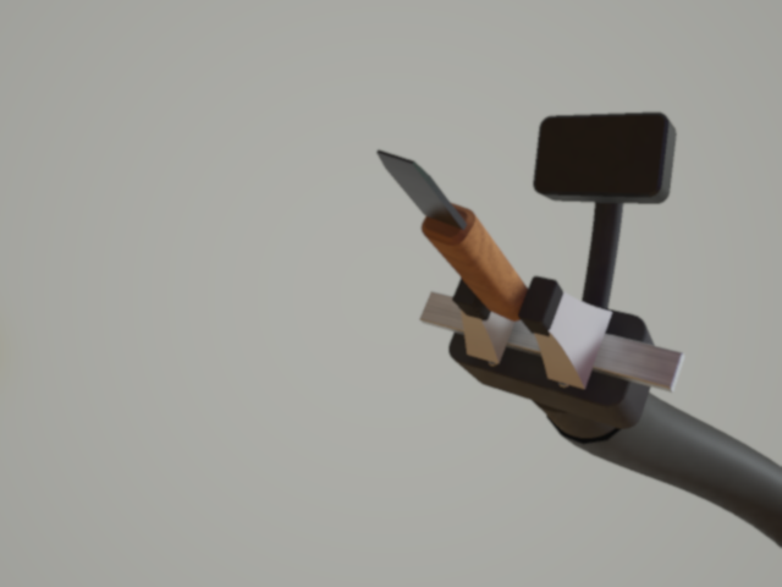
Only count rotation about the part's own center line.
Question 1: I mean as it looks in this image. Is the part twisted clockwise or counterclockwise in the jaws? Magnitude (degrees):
10° clockwise

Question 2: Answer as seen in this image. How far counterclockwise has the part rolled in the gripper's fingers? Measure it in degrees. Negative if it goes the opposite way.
-10

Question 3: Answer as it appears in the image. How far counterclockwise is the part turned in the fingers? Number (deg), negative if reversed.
-10
